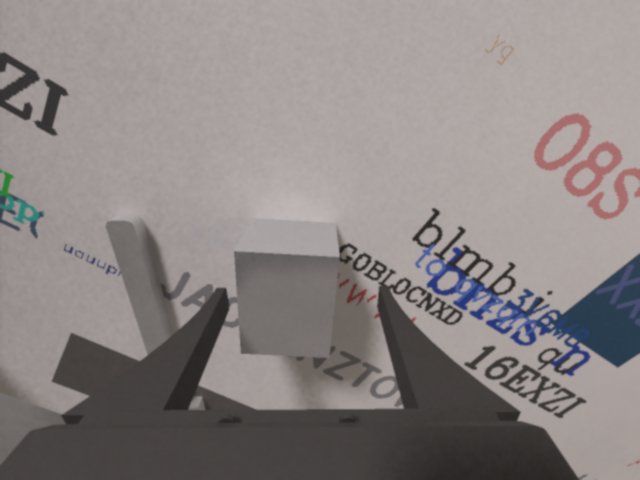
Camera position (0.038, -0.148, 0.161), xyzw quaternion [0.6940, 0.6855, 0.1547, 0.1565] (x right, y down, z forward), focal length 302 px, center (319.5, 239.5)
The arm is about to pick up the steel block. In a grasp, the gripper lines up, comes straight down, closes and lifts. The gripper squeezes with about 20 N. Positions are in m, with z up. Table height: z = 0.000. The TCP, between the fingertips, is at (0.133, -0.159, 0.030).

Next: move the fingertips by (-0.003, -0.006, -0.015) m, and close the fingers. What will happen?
It's held firmly, and lifts cleanly.

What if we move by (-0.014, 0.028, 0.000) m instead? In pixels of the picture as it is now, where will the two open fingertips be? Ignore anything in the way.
(279, 274) and (435, 273)

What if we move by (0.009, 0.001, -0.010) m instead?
(237, 300) and (375, 298)

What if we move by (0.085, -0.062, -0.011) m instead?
(159, 391) and (274, 390)

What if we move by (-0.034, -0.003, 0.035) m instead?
(182, 279) and (392, 277)
